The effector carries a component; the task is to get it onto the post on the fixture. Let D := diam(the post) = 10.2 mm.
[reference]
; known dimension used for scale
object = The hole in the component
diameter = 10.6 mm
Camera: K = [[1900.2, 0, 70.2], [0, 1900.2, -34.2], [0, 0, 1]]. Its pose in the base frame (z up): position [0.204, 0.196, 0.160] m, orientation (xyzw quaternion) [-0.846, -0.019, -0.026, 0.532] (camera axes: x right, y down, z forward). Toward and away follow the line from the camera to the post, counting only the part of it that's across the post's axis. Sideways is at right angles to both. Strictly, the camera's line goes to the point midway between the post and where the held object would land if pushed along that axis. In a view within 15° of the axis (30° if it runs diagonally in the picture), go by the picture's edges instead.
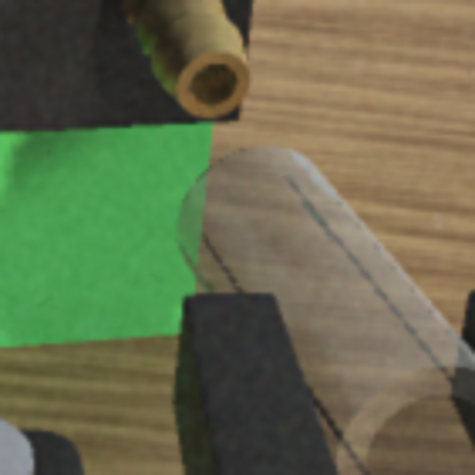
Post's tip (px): (213, 84)
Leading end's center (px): (252, 217)
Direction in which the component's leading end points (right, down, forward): [-0.27, -0.36, 0.89]
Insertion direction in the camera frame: [-0.20, -0.44, 0.88]
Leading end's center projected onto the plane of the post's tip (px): (206, 129)
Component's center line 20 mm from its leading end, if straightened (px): (317, 341)

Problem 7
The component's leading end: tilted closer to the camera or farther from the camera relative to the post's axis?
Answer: Farther

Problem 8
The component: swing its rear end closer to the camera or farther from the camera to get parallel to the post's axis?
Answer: Farther

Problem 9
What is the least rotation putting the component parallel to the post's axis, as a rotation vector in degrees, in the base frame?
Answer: [5, 1, -4]

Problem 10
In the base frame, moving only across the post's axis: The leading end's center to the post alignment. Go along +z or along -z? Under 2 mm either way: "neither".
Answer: +z

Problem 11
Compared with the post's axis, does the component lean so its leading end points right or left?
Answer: Left

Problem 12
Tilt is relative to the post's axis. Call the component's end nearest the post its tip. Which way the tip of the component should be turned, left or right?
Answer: It should be turned to the right.

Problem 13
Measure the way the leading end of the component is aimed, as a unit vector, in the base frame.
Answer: [-0.27, 0.96, -0.08]

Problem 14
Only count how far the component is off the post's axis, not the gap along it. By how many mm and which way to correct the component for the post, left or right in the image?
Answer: 2.9 mm right

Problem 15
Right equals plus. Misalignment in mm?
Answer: -2.9 mm

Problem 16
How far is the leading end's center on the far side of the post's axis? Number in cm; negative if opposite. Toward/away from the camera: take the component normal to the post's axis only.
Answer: +0.46

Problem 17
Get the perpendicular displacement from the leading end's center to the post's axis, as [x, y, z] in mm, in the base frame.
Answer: [0.3, 0.1, 5.4]
